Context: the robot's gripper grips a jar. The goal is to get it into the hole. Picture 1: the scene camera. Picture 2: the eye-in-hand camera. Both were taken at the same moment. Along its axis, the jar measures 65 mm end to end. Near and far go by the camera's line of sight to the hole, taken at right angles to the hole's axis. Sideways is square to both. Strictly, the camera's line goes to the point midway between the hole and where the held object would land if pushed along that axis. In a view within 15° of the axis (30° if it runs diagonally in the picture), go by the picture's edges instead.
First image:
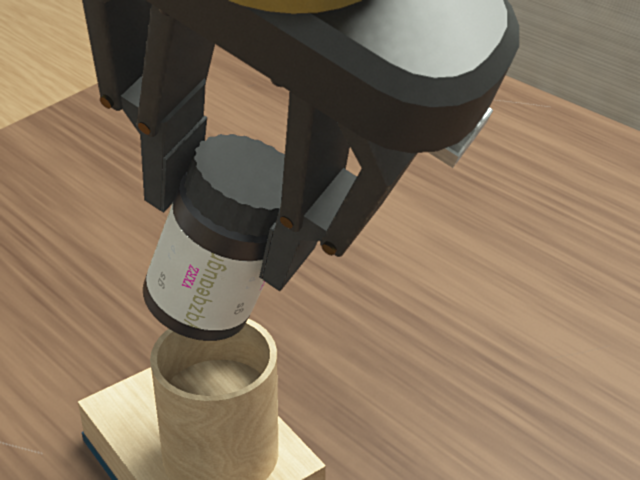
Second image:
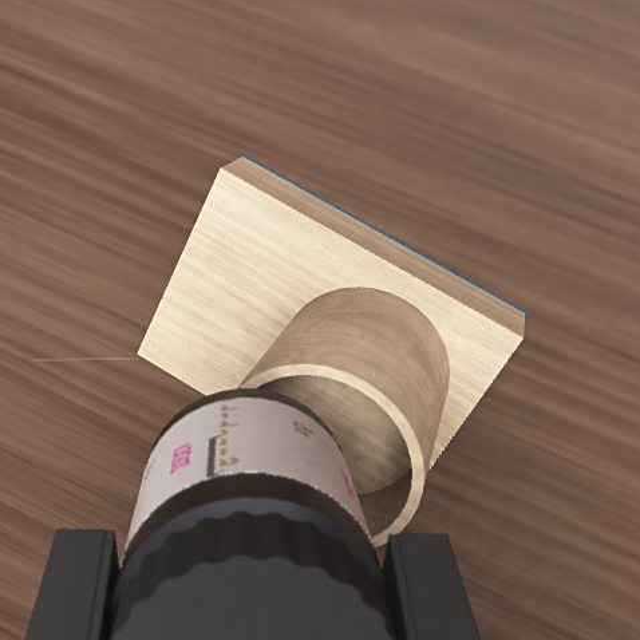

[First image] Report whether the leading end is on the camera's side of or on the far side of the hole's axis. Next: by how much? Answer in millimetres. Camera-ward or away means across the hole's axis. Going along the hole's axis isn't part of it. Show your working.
The first image: leading end at (194, 303), hole at (213, 354)
The second image: leading end at (246, 480), hole at (314, 463)
Let g be the gap along the axis, d the offset away from the first image's camera, and s the offset to the right in the first image
s ≈ -5.5 mm
In the first image it looks 19.6 mm out along the axis: 0.73 g + 0.69 d + 0.01 s = 19.6
In the second image it looks 9.5 mm out along the axis: 0.54 g - 0.46 d - 0.71 s = 9.5
Solving: g = 18.2 mm, d = 9.2 mm
Answer: 9.2 mm to the far side

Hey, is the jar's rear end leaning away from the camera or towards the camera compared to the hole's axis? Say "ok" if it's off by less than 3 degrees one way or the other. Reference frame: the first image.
towards

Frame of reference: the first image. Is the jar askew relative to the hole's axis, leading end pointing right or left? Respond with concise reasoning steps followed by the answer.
Leading end at (194, 303)
50 mm back along its center line: (236, 203)
If it were straight, that would be at (185, 192)
The difference has a component of 50.0 px right
At about 2.94 px/mm, that's 50.0 / 2.94 = 17.0 mm
Its rear end leans asin(17.0 / 50) = 20° that way, so its leading end points left
Answer: left

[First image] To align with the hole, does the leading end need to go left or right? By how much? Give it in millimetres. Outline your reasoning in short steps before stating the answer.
Leading end at (194, 303), hole at (213, 354)
Gap along the axis ≈ 18.2 mm
Pushed straight in, it lands at (198, 339)
Its miss has a component of 14.5 px left
Scale that way ≈ 2.65 px/mm
Offset = 14.5 / 2.65 = 5.5 mm
Answer: 5.5 mm right
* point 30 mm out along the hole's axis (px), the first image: (209, 293)
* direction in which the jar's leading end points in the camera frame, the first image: [-0.36, 0.72, 0.59]
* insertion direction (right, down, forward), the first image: [-0.01, 0.80, 0.60]
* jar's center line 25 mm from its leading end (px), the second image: (248, 540)
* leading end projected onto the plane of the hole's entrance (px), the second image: (271, 439)
